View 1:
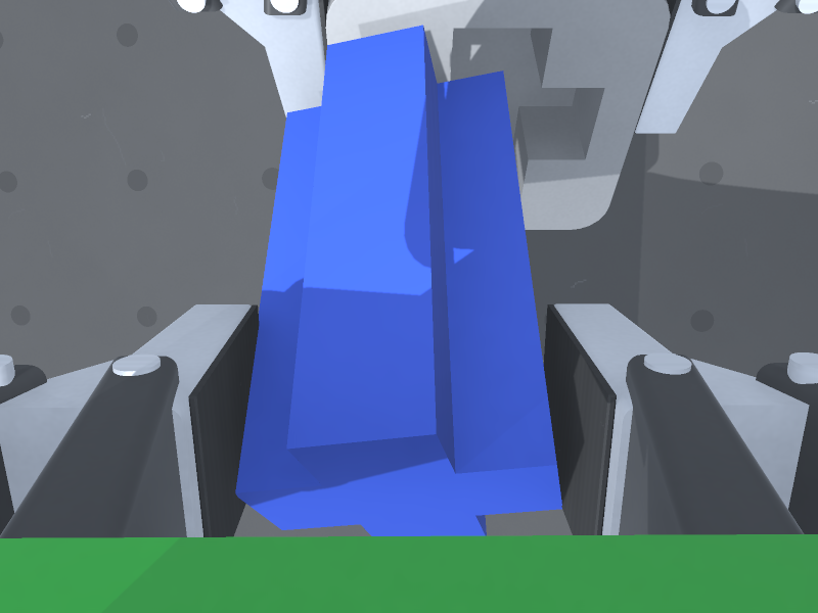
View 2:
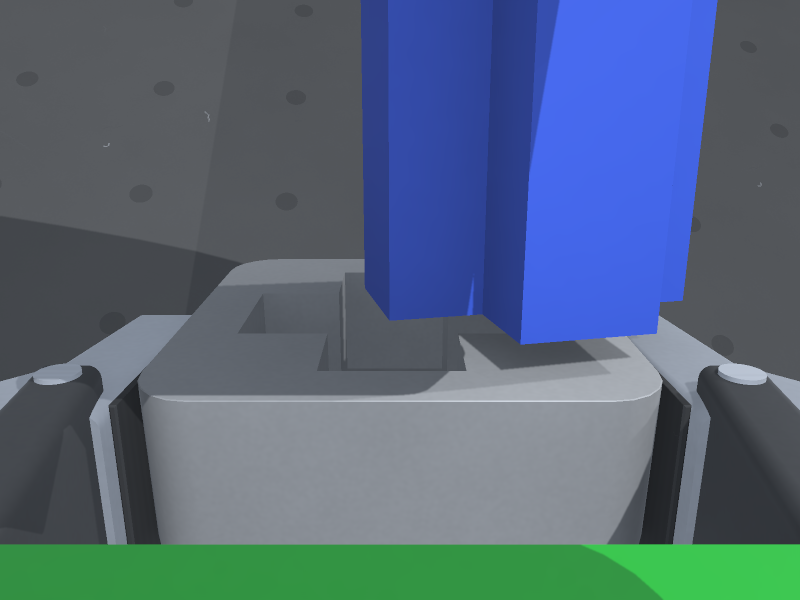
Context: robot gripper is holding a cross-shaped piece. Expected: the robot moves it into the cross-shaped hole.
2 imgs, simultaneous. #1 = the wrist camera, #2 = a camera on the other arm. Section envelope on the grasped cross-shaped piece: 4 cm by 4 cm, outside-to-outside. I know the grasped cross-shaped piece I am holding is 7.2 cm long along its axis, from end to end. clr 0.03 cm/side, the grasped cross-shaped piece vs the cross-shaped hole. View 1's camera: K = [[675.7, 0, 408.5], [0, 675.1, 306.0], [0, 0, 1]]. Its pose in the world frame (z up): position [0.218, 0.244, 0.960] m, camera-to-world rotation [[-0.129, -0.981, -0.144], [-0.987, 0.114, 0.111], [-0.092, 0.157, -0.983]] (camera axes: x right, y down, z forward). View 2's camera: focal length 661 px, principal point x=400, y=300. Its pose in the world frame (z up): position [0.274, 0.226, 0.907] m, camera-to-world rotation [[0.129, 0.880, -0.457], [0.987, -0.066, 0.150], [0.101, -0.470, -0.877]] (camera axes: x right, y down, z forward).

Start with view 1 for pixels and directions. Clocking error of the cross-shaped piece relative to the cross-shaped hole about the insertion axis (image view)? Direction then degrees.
CCW 13.3 deg
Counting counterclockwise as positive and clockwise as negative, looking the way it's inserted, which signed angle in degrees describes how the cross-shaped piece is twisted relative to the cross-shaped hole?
13.3°
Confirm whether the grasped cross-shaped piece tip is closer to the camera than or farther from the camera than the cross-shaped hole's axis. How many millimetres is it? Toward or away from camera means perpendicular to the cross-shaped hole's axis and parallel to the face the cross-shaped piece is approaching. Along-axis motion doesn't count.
Closer, 4.0 mm
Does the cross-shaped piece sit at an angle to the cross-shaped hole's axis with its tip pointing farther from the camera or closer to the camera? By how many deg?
Closer, 3.3°
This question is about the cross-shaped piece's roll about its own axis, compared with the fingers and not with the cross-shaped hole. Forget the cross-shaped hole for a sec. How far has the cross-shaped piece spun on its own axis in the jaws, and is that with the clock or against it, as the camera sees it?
13.3 degrees against the clock
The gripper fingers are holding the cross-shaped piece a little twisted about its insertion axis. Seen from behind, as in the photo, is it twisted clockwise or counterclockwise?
Counterclockwise
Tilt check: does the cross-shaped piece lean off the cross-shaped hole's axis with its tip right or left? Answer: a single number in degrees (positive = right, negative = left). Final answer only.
0.4
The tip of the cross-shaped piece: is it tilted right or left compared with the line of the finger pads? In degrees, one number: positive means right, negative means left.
0.0
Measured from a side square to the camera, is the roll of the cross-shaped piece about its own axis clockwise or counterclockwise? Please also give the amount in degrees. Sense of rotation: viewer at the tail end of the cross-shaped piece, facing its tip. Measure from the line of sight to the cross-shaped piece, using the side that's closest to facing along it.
Counterclockwise, 13.3°
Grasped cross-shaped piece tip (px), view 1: x=402, y=127
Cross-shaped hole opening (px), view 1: x=491, y=125
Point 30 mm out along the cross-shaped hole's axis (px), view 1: x=505, y=237
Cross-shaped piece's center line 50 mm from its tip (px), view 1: x=403, y=355
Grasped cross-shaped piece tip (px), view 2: x=517, y=294
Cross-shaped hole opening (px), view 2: x=393, y=311
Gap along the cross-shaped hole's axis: 3.4 mm
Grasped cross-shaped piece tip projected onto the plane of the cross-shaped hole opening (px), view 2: x=516, y=316
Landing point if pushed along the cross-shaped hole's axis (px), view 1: x=402, y=116
